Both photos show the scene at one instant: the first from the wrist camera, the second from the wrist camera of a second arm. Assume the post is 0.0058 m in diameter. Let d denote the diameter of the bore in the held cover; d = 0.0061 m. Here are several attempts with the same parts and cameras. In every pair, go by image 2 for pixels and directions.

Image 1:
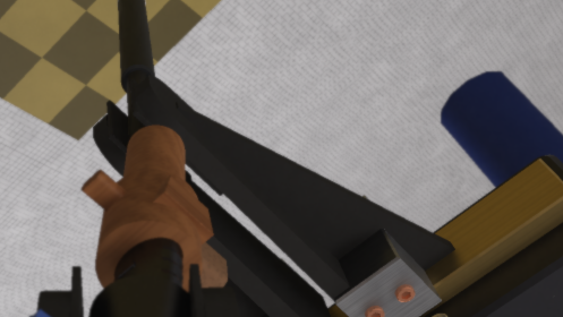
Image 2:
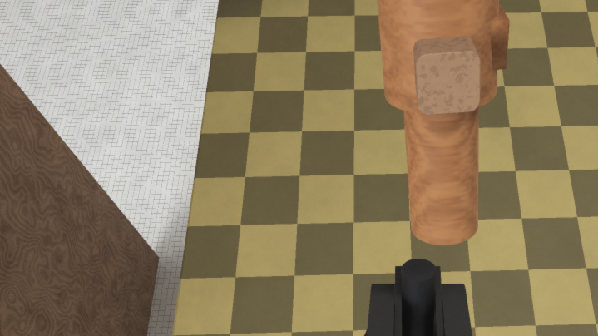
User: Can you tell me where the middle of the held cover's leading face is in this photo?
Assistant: (444, 227)
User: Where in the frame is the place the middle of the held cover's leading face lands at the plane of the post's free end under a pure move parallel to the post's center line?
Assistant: (442, 262)

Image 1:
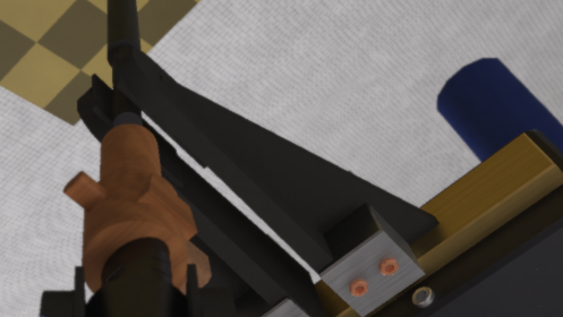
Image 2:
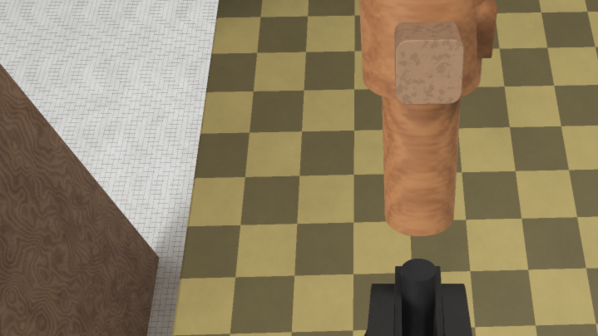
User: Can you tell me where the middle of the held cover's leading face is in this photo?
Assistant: (419, 217)
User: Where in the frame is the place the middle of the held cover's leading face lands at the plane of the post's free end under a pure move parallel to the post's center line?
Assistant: (418, 269)

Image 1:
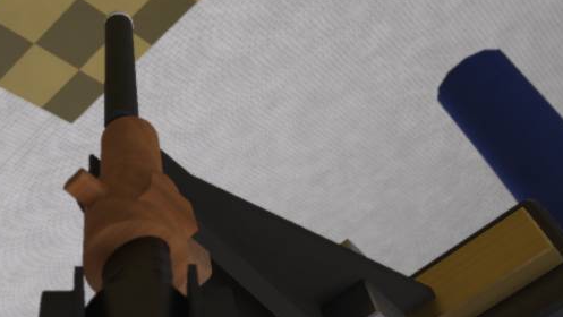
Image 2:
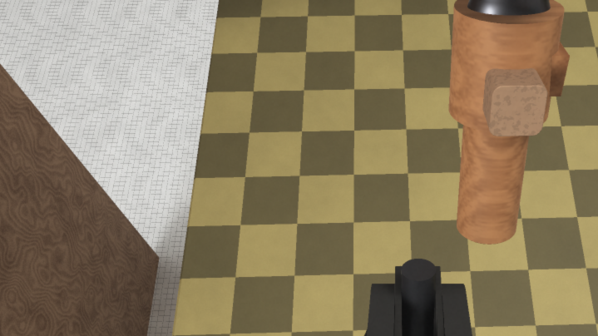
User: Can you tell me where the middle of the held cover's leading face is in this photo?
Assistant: (486, 227)
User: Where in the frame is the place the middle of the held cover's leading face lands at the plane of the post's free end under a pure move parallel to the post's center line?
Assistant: (486, 228)

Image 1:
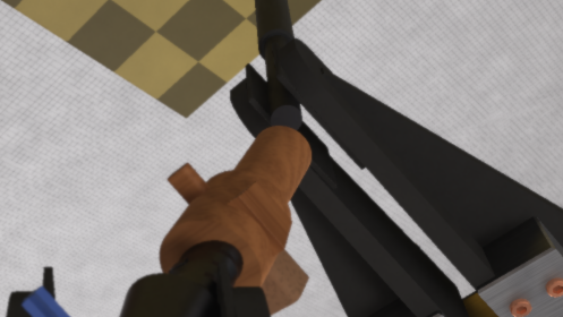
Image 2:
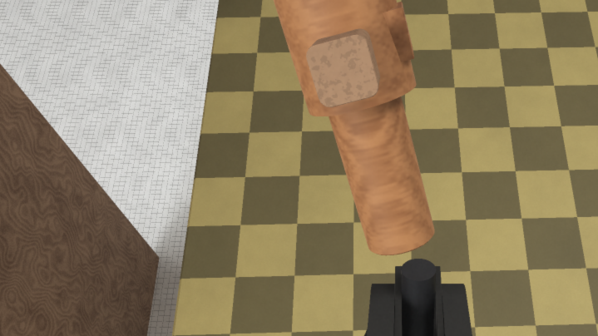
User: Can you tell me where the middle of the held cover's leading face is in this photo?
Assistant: (401, 239)
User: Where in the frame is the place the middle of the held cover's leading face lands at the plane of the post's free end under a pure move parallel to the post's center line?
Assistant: (401, 275)

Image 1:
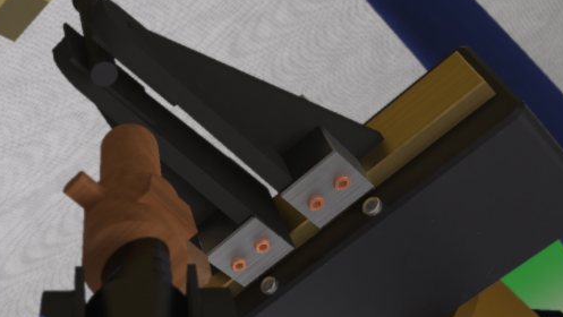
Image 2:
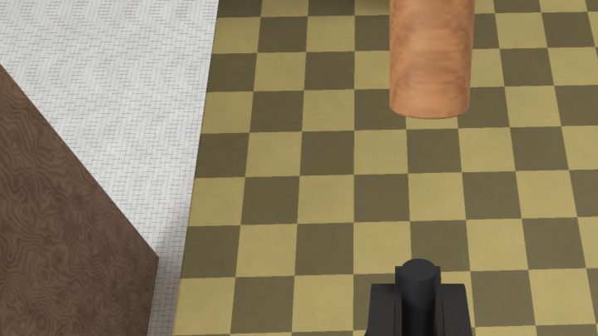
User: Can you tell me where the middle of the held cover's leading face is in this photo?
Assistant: (429, 108)
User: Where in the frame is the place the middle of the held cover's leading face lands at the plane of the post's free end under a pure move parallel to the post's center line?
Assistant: (425, 274)
